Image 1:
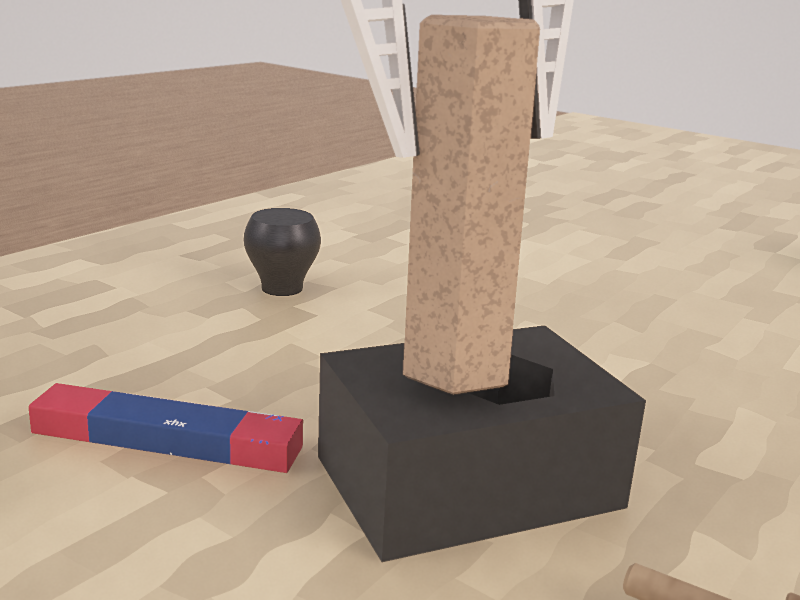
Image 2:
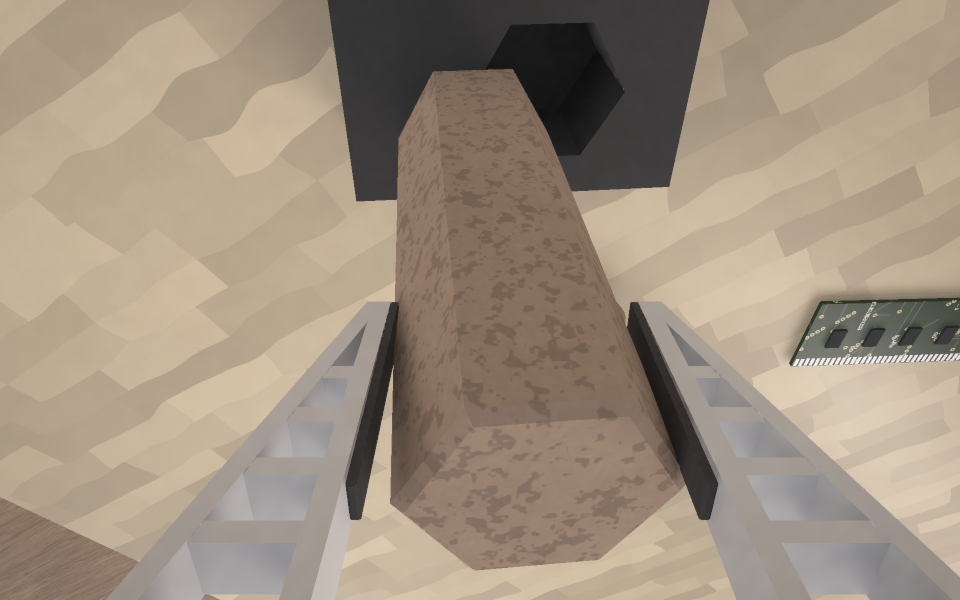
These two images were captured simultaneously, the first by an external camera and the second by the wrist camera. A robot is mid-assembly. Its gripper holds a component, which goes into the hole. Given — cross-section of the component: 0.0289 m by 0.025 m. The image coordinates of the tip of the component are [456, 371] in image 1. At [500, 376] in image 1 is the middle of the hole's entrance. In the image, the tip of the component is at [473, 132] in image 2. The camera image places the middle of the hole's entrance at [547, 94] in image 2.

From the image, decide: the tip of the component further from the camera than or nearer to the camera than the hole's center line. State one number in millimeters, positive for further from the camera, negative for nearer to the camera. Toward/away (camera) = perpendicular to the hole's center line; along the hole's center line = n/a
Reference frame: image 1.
-11.6

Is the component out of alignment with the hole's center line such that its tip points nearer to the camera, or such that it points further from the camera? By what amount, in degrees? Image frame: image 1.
1.3° nearer

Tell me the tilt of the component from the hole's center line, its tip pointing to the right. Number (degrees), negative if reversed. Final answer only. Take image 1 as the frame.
0.8

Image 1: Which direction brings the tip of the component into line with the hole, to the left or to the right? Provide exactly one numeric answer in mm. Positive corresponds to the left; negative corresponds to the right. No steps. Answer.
-11.1

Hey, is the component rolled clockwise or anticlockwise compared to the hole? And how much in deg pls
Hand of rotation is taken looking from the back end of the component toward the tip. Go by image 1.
0.0°
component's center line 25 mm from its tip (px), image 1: [463, 274]
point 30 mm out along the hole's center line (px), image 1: [512, 267]
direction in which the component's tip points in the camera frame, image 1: [-0.04, 0.94, 0.35]
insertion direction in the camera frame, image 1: [-0.05, 0.93, 0.37]
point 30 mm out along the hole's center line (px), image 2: [579, 168]
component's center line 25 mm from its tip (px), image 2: [485, 196]
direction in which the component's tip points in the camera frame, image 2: [-0.09, -0.62, 0.78]
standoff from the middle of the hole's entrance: 6.0 mm
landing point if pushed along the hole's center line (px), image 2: [470, 119]
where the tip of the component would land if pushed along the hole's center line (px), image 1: [455, 392]
